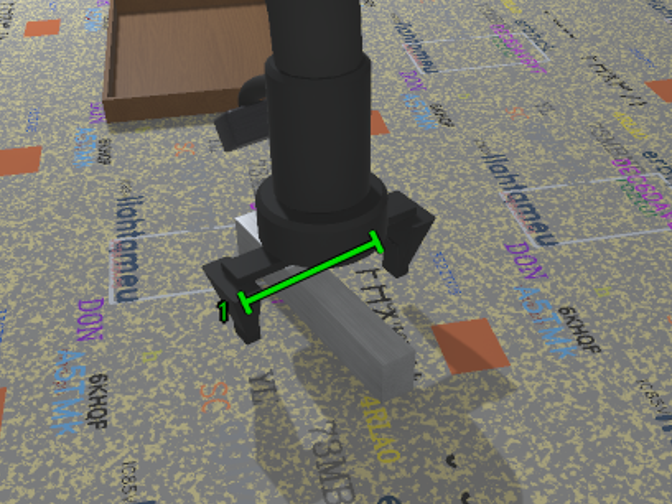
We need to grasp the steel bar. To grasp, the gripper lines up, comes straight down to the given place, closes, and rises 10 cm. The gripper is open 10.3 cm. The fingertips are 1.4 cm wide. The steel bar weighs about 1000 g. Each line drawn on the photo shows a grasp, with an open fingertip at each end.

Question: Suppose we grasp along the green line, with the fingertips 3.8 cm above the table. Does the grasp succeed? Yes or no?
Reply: No
